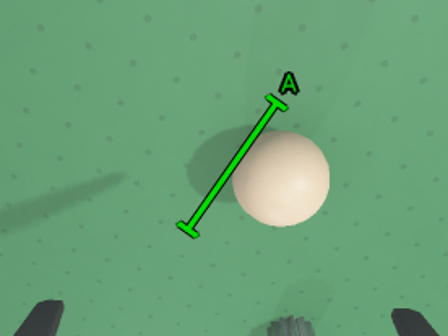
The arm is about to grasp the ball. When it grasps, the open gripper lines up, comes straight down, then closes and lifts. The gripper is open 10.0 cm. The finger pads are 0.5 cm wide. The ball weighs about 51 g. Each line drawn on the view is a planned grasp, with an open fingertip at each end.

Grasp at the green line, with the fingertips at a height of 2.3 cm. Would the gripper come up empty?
Yes.
